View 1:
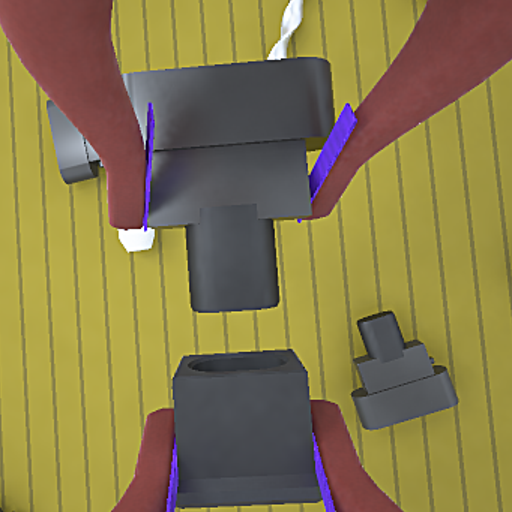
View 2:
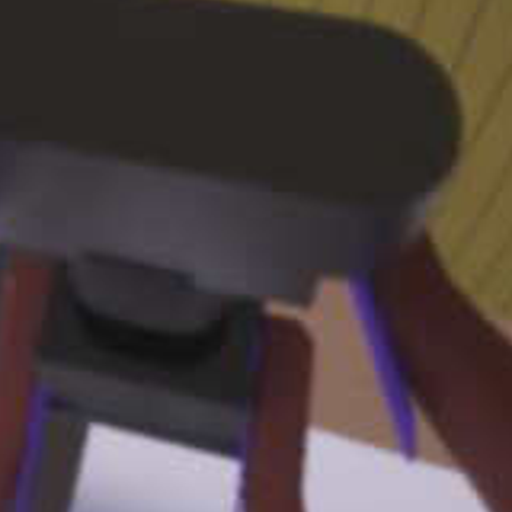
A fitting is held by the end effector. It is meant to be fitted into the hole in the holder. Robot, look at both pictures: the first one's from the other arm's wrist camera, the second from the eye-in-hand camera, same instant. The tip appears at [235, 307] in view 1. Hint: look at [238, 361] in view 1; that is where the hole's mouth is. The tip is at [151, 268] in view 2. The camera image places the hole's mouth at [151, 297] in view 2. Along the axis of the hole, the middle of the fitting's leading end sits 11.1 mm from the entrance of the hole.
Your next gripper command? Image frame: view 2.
It's lined up and straight, so push it straight in.
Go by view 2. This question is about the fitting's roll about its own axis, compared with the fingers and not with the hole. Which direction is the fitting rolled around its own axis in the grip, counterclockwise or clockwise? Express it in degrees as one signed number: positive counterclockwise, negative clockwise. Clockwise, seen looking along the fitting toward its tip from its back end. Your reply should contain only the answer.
-15
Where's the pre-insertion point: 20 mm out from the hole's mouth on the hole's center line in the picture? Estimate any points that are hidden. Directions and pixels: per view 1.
[231, 264]
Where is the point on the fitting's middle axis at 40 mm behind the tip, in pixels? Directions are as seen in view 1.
[221, 118]
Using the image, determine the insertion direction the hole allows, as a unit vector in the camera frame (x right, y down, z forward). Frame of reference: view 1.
[0.07, 1.00, -0.05]
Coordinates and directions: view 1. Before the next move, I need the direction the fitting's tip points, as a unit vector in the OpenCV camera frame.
[0.07, 1.00, -0.04]
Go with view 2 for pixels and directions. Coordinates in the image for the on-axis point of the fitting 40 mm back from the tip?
[138, 116]
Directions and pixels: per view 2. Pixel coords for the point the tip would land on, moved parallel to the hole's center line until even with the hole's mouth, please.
[153, 297]
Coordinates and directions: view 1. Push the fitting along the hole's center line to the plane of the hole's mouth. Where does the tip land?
[239, 361]
